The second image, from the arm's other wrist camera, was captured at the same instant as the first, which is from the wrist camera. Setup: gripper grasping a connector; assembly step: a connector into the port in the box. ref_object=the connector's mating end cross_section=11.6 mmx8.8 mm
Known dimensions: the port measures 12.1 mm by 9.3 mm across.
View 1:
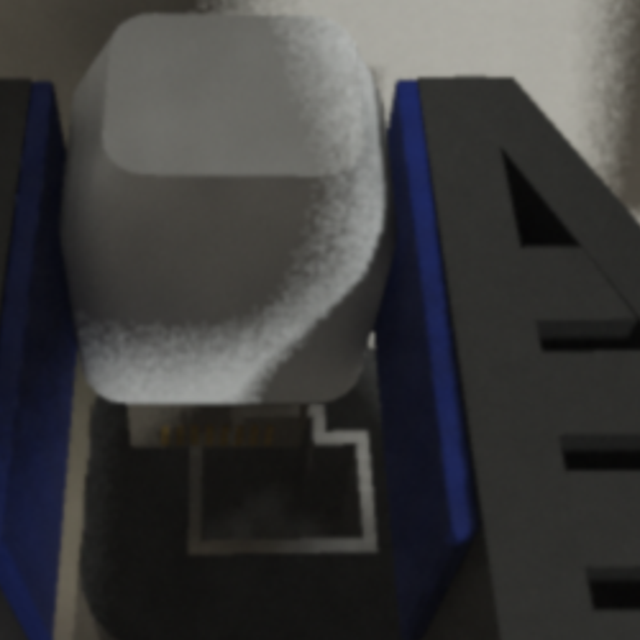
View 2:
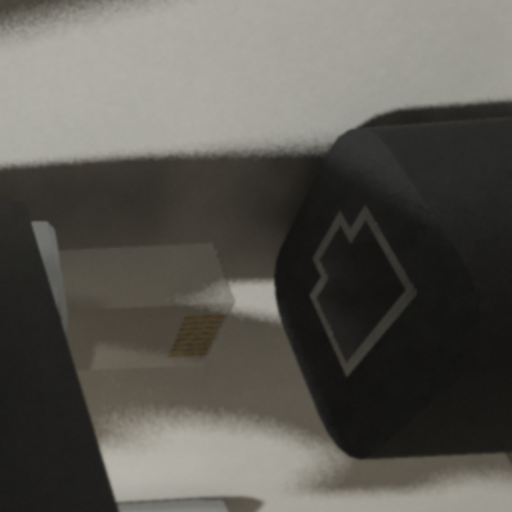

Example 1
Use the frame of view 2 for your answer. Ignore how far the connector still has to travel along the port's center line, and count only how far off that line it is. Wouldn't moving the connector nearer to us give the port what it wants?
Yes
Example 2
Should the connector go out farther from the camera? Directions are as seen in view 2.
No
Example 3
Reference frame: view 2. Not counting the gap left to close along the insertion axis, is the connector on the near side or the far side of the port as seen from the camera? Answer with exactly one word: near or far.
far
